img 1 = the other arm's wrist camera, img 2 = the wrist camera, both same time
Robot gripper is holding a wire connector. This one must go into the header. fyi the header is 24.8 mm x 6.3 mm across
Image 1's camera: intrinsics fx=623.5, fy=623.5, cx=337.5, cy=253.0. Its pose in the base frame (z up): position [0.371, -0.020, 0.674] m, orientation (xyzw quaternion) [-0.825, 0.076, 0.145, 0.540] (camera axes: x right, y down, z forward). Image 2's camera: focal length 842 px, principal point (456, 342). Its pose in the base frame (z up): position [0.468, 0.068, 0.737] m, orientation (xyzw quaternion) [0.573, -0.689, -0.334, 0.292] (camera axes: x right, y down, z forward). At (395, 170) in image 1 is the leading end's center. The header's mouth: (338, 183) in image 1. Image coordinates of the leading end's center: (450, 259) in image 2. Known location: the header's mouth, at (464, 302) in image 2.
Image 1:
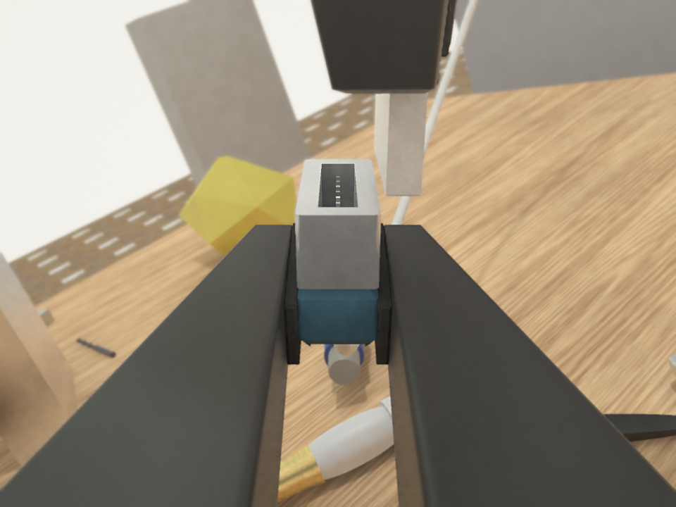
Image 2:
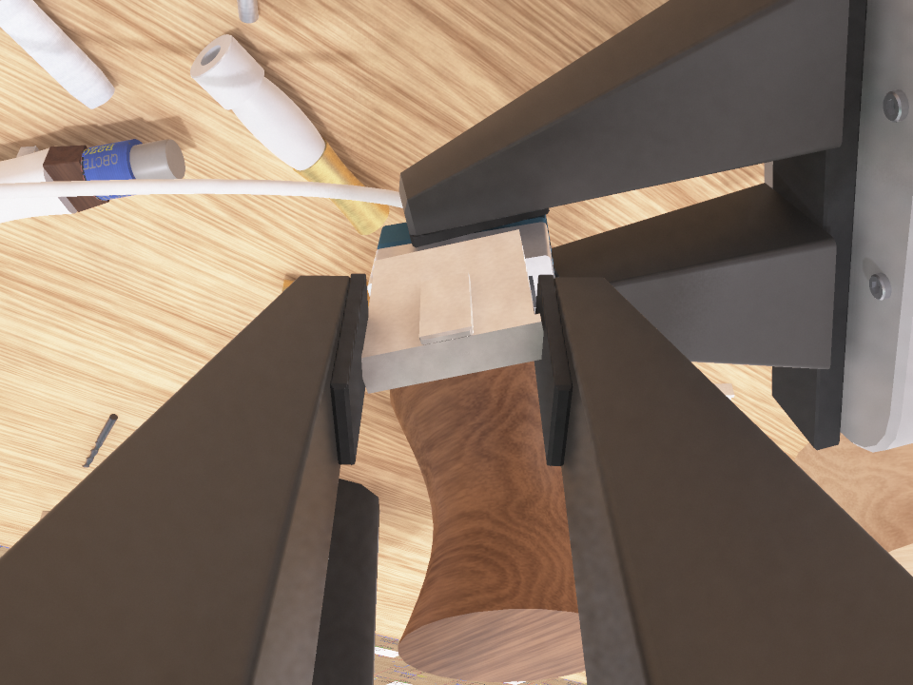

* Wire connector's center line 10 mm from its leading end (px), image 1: (397, 113)
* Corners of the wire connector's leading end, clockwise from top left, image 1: (373, 149), (402, 149), (420, 196), (385, 197)
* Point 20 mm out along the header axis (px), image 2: (460, 370)
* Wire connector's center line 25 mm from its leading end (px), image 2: (452, 342)
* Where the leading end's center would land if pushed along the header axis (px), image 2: (450, 252)
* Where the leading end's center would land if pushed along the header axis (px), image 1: (394, 182)

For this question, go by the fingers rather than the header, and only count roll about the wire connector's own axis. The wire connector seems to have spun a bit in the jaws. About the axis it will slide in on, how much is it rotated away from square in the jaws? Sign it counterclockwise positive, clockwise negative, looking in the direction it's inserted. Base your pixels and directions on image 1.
14°

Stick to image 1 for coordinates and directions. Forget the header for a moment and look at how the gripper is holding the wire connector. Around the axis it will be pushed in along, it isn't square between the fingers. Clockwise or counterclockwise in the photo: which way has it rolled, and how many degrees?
counterclockwise, 14 degrees

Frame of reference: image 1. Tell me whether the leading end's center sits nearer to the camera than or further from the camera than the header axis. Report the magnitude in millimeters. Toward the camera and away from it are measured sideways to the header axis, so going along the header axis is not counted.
Further, 0.8 mm

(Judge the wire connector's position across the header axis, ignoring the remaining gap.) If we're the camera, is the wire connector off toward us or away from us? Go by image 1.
away from us

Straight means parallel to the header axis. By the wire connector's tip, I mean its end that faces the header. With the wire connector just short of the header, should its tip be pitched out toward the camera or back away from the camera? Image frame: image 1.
Out toward the camera

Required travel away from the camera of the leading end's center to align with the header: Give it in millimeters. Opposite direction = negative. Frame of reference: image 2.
9.4

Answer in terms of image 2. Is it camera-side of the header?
Yes.
